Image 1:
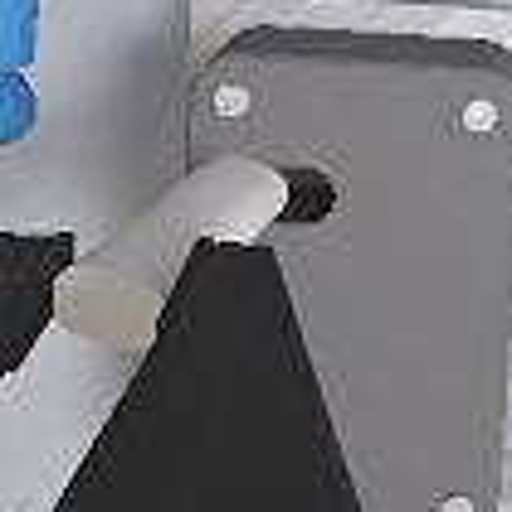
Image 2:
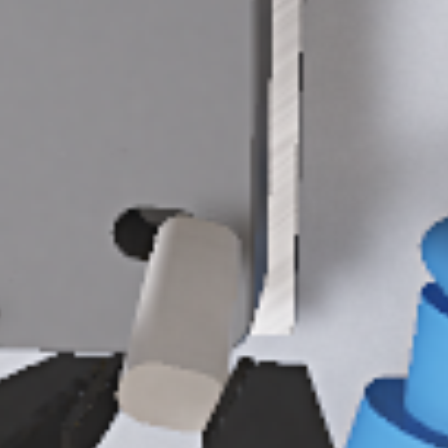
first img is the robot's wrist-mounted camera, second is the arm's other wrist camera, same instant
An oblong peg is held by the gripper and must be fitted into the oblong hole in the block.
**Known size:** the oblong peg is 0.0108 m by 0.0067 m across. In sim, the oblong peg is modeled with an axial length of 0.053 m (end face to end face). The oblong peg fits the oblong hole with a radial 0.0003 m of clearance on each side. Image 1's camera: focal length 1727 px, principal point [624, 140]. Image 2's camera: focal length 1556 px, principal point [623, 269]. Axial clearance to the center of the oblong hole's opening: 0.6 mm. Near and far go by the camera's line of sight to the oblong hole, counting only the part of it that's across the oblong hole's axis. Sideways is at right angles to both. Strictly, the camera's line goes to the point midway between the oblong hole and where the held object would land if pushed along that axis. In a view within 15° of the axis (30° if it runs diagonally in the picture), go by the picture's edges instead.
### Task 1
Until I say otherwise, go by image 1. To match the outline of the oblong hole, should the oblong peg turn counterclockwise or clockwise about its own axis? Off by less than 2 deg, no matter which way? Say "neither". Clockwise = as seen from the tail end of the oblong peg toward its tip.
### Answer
counterclockwise
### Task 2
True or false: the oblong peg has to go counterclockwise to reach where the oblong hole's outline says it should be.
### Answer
True.
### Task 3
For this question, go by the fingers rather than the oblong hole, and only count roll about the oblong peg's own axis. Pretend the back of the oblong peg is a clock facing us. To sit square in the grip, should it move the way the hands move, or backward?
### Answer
It should move backward, 15°.
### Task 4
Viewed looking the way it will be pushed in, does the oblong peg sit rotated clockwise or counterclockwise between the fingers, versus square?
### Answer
clockwise
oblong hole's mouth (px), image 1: [288, 195]
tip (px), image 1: [243, 186]
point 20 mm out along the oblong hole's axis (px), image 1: [263, 241]
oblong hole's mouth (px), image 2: [157, 234]
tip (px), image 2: [198, 243]
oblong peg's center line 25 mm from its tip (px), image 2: [188, 307]
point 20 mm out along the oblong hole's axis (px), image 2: [132, 276]
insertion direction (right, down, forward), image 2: [-0.14, -0.27, 0.95]
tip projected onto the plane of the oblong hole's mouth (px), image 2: [199, 242]
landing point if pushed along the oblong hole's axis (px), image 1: [244, 185]
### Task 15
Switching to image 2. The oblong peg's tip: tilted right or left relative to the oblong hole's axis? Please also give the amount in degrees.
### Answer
5 deg left
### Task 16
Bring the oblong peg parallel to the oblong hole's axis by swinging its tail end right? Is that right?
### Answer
no
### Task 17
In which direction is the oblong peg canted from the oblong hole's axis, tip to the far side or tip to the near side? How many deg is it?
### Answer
0 deg
